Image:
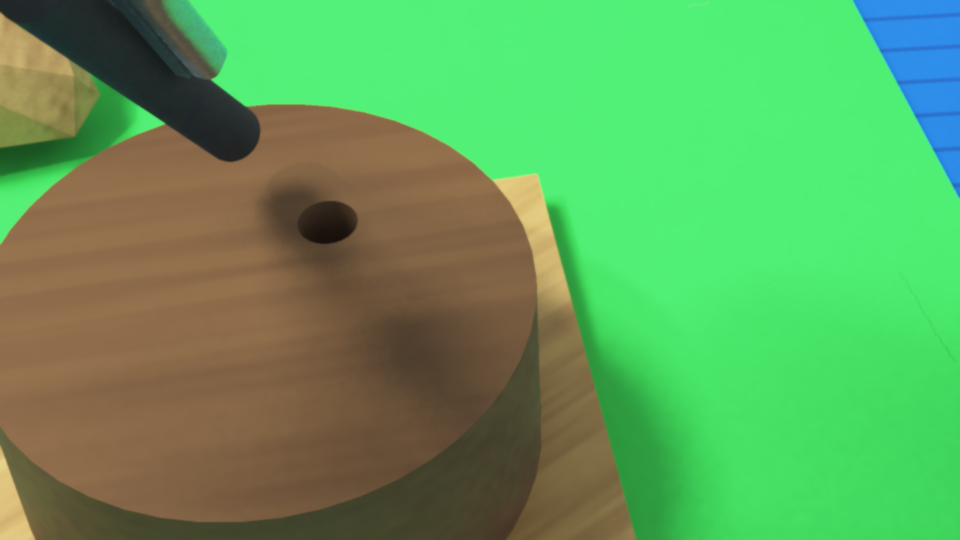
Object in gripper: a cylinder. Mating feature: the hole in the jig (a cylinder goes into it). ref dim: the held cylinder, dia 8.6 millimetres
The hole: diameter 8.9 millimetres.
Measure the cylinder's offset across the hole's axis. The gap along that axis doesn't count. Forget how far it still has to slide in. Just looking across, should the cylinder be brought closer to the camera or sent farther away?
closer

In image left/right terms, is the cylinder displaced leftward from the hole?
Yes

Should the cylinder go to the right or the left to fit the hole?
It should go to the right.

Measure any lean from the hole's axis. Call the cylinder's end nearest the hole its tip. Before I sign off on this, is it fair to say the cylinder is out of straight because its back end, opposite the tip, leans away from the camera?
No

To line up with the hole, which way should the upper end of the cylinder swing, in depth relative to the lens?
Away from the lens

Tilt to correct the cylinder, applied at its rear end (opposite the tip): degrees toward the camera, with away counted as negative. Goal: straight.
-30°

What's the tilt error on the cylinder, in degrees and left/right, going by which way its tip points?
17° right

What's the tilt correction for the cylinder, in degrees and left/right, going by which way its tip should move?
17° left
